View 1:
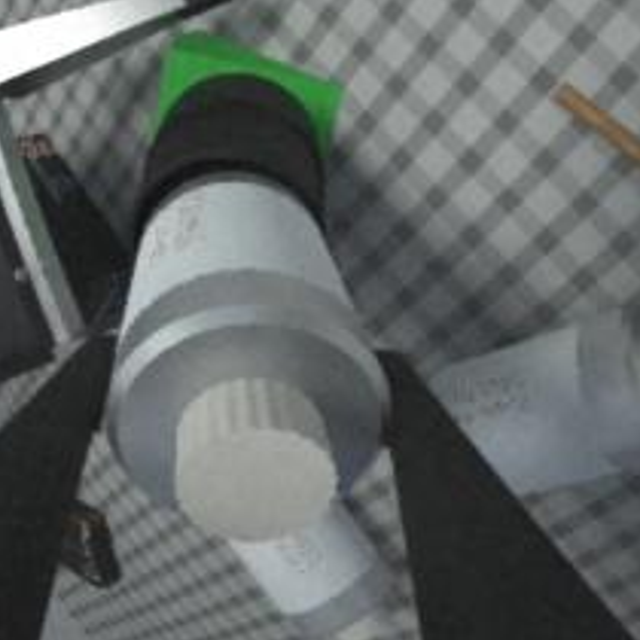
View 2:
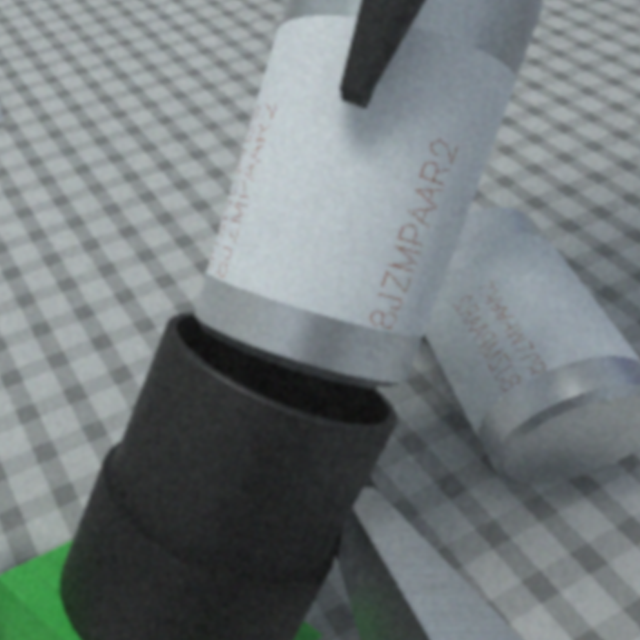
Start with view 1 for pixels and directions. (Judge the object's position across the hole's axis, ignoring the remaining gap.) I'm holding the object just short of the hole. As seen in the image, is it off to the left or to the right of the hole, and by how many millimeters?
To the right, 2 mm
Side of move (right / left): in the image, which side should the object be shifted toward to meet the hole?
Left
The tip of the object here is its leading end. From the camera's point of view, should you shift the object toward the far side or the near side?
The near side
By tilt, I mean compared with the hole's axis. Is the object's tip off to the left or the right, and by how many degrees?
The left, 4.3°
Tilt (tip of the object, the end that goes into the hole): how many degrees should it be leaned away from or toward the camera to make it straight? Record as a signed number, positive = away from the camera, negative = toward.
-7.4°
